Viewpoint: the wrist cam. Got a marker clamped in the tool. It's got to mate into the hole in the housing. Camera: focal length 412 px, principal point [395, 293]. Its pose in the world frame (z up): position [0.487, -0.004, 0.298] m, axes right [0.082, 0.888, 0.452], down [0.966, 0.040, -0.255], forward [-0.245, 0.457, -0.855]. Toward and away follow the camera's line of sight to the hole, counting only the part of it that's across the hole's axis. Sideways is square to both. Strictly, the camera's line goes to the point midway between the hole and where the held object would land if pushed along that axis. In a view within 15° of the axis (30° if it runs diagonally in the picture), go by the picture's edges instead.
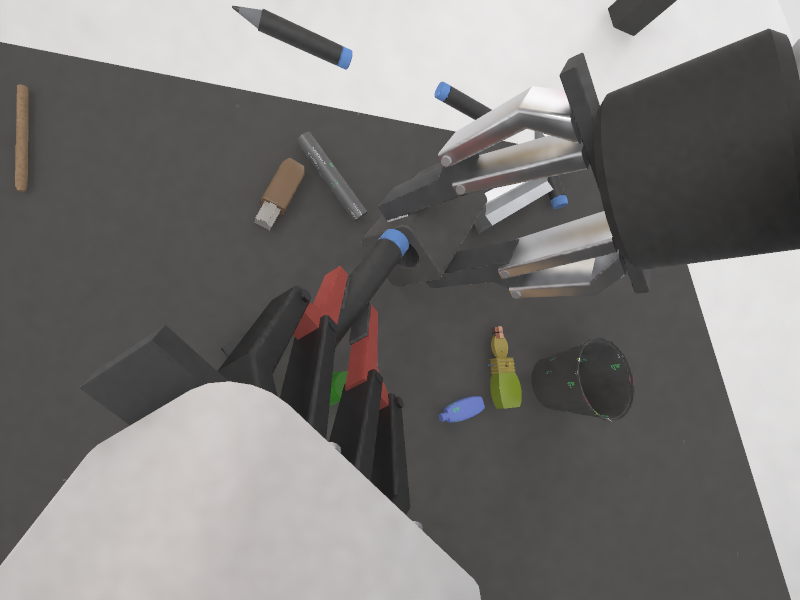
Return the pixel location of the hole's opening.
[401, 254]
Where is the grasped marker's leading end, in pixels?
[396, 239]
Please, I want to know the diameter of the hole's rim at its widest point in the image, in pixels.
36
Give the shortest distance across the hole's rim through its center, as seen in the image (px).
23
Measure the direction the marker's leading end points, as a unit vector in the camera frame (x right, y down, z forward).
[0.46, -0.67, 0.57]
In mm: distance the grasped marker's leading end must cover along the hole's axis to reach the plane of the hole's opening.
1 mm
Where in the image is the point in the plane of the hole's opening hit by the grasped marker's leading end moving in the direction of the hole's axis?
[398, 238]
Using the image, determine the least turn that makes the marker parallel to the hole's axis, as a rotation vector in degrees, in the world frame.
[0, 0, 0]
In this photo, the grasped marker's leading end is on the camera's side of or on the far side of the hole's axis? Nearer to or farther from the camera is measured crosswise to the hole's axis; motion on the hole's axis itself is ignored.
Camera's side
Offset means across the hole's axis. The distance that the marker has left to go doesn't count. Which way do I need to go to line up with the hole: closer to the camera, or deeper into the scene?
Deeper into the scene.
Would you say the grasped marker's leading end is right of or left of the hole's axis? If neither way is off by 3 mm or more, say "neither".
Left
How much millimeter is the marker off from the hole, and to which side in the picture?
7 mm to the left
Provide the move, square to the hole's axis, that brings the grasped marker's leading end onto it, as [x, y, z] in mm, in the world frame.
[6.0, 5.6, -7.7]
